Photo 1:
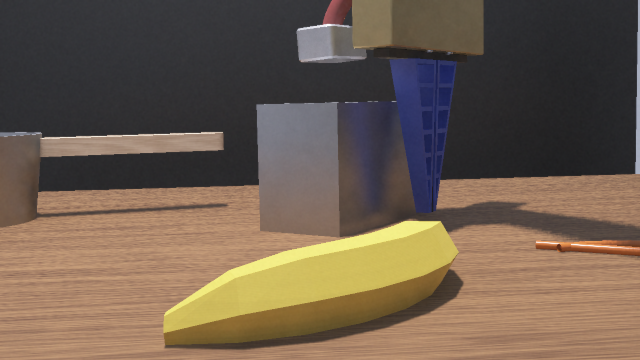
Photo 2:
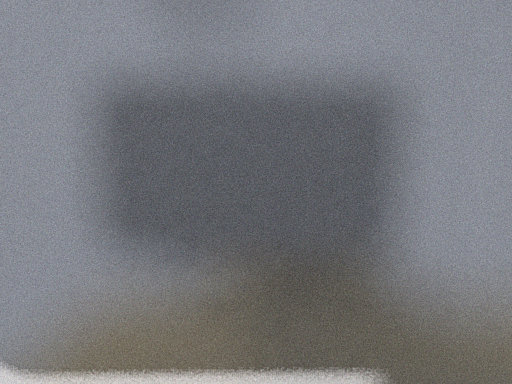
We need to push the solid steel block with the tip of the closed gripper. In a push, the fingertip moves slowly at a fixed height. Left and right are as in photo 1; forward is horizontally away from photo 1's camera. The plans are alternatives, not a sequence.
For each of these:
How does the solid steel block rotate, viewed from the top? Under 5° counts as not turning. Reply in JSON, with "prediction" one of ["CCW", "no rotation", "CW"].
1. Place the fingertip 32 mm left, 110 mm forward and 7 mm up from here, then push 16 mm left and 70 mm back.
{"prediction": "no rotation"}
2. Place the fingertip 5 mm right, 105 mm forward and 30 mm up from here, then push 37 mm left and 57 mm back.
{"prediction": "no rotation"}
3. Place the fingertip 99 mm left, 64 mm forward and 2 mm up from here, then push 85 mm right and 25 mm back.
{"prediction": "CW"}
